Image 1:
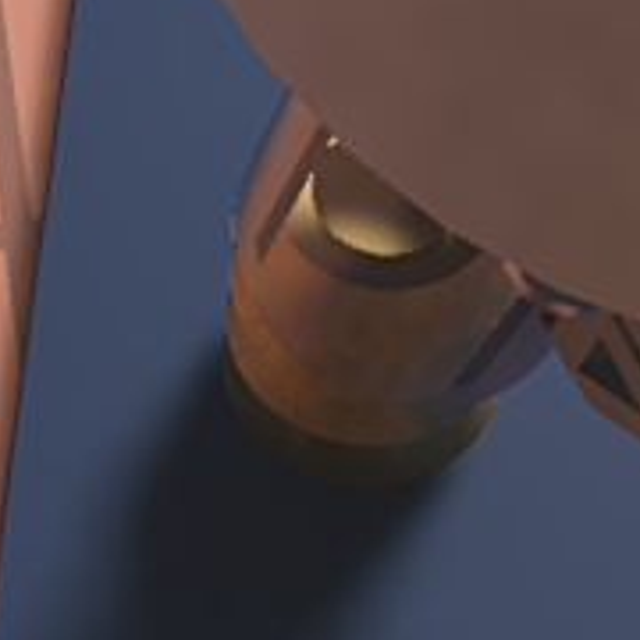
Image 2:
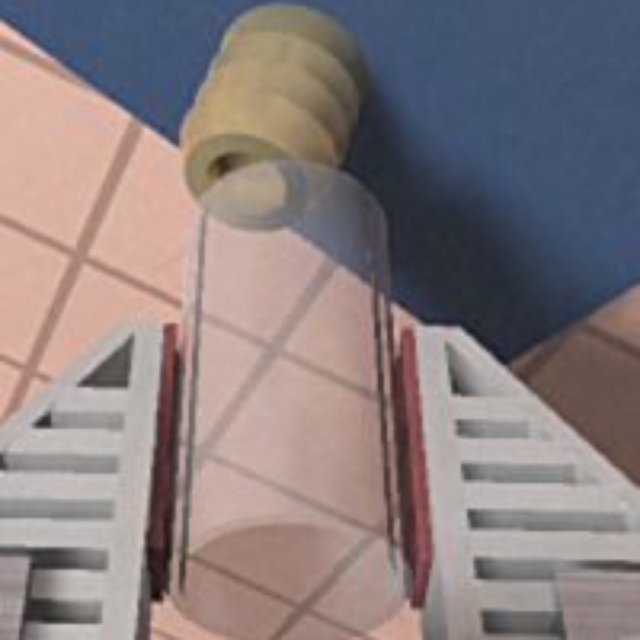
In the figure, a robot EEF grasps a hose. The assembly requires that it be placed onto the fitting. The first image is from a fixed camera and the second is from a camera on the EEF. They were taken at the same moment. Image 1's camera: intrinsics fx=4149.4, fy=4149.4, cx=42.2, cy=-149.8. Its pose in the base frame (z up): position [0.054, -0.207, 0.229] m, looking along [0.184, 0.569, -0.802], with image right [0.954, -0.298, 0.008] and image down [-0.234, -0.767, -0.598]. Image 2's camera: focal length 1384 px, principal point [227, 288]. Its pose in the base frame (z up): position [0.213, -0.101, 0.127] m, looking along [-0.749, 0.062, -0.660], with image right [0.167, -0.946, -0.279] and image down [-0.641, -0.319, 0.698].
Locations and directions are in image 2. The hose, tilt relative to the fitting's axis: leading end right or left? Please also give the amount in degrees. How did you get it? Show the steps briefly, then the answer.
Leading end at [286, 232]
30 mm back along its center line: [287, 471]
If it were straight, that would be at [201, 461]
The difference has a component of 82.9 px right
At about 11.44 px/mm, that's 82.9 / 11.44 = 7.2 mm
Its tail end leans asin(7.2 / 30) = 14° that way, so its leading end points left
Answer: left, 14°

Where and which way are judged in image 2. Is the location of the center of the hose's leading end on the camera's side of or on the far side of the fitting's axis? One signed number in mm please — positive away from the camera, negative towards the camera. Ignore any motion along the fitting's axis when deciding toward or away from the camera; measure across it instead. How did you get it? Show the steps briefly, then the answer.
Image 2: leading end at [286, 232], fitting at [246, 184]
Image 1: leading end at [409, 239], fitting at [385, 190]
Let g be the gap along the axis, d the offset away from image 2's camera, and s the offset to the right in image 2
s ≈ 5.7 mm
In image 2 it looks 2.9 mm out along the axis: 0.7 g + 0.71 d - 0.02 s = 2.9
In image 1 it looks 1.7 mm across the axis (right is positive): -0.92 d + 0.38 s = 1.7
Solving: g = 3.8 mm, d = 0.5 mm
Answer: +0.5

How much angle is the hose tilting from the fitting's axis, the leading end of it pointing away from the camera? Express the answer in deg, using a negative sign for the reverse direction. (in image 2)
+4

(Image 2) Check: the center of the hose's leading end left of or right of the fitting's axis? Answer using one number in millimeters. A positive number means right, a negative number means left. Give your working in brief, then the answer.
Leading end at [286, 232], fitting at [246, 184]
Gap along the axis ≈ 3.8 mm
Pushed straight on, it lands at [296, 207]
Its miss has a component of 55.1 px right
Scale that way ≈ 9.63 px/mm
Offset = 55.1 / 9.63 = 5.7 mm
Answer: +5.7
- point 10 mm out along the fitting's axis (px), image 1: [398, 95]
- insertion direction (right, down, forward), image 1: [-0.01, 0.60, 0.80]
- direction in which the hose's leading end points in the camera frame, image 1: [-0.13, 0.40, 0.91]
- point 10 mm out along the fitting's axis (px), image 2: [218, 249]
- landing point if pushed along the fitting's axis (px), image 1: [404, 274]

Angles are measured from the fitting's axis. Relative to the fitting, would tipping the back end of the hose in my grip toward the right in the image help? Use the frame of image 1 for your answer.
No

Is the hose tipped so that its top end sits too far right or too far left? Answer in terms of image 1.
right
